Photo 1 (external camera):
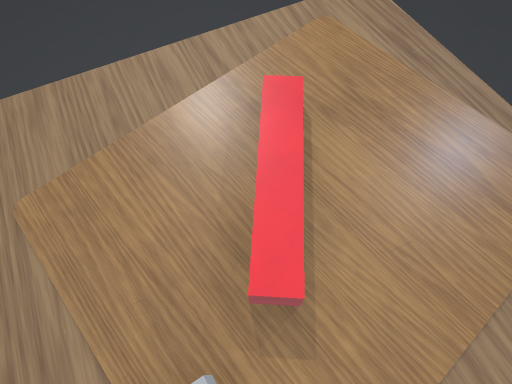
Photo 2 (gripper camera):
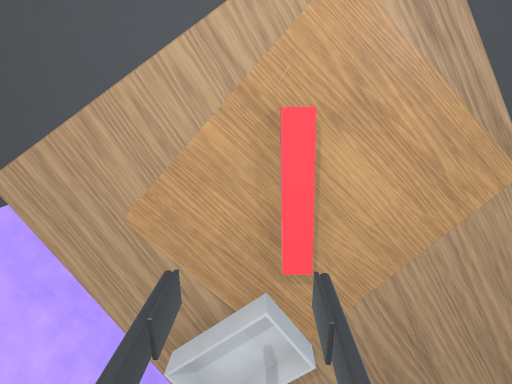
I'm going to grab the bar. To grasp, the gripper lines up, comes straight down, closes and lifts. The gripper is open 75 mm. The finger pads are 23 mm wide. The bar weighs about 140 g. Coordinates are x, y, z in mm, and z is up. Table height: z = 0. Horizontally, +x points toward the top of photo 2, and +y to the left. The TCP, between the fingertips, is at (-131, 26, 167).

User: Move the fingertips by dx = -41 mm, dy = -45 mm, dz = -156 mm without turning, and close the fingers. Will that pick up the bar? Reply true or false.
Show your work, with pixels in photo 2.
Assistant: Open fingertips: (261, 234) and (328, 235)
Their height above the table: 11 mm
Way in: clear.
The fingers overlap it by 15 mm from their tips.
Width at the pads: 33 mm
Once gripped, the pads press on it head-on.
Weight: about 140 g
Center of mass: (296, 194), 49 mm horizontally from the middle of where it's gripped
The pads can hold that.
Answer: true
